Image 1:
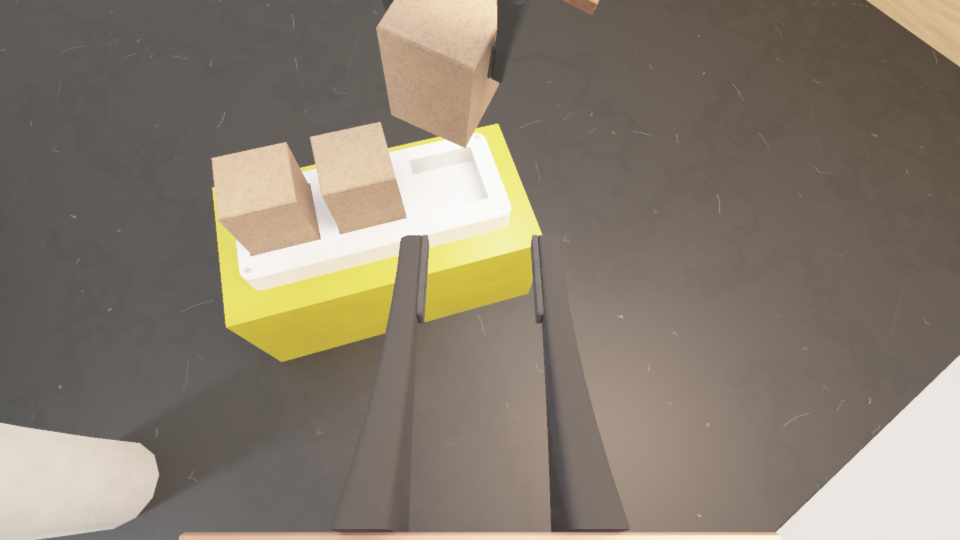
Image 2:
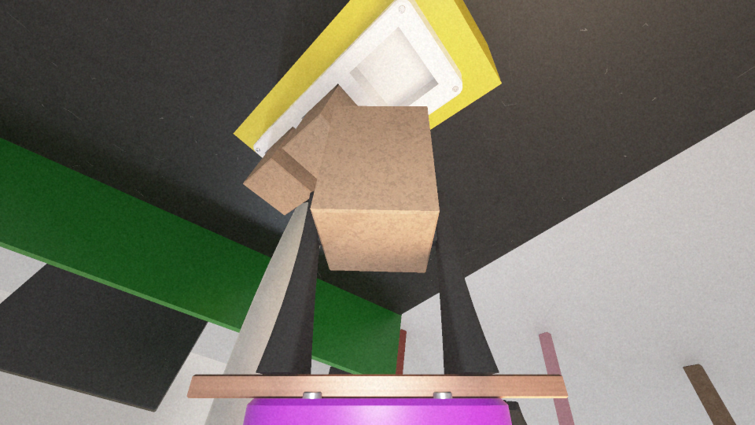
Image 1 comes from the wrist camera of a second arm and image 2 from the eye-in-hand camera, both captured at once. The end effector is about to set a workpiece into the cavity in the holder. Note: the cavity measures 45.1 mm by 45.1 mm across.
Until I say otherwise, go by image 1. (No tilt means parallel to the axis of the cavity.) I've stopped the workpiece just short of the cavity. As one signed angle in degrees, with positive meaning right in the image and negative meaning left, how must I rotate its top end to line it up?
-2.5°

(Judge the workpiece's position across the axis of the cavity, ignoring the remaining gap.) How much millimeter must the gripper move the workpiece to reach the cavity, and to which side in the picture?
1.3 mm to the left

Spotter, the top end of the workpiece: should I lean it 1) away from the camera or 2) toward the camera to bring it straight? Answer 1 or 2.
1

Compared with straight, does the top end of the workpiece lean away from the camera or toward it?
toward

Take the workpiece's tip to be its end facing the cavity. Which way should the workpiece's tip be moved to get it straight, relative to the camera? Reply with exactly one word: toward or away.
toward

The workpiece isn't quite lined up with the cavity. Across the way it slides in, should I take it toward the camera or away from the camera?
away

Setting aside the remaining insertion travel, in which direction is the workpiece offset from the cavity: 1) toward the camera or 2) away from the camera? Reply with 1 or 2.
1

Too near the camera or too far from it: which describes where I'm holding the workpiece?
Too near the camera.
